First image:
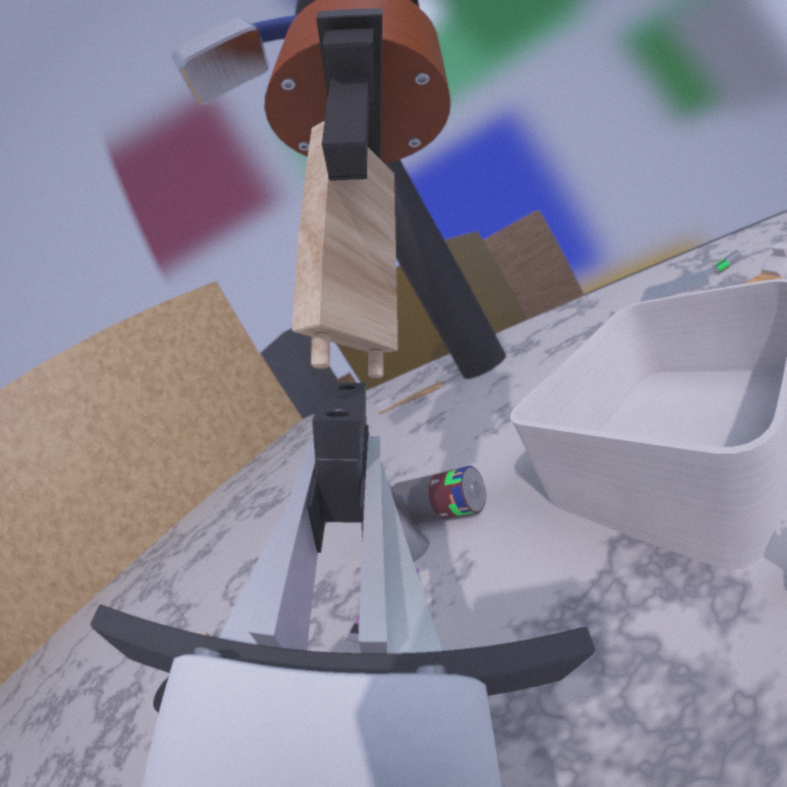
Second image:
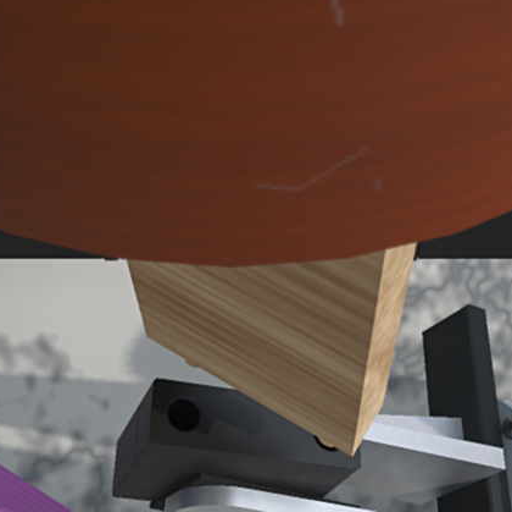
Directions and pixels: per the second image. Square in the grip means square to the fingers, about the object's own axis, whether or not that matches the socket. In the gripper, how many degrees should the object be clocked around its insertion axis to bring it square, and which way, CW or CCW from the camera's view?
32° CCW
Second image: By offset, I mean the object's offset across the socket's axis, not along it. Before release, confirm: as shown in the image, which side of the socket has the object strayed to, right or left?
Left
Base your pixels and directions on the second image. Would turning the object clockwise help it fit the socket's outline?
No.
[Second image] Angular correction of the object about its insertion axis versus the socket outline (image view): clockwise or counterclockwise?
counterclockwise
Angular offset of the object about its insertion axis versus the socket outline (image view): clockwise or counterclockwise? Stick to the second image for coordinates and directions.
clockwise
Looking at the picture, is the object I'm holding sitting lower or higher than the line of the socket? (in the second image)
higher
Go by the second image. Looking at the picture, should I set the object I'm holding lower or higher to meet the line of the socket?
lower
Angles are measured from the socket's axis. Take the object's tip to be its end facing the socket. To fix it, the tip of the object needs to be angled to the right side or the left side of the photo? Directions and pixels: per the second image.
It needs to be angled to the left side.
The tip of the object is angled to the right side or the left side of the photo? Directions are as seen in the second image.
It is angled to the right side.
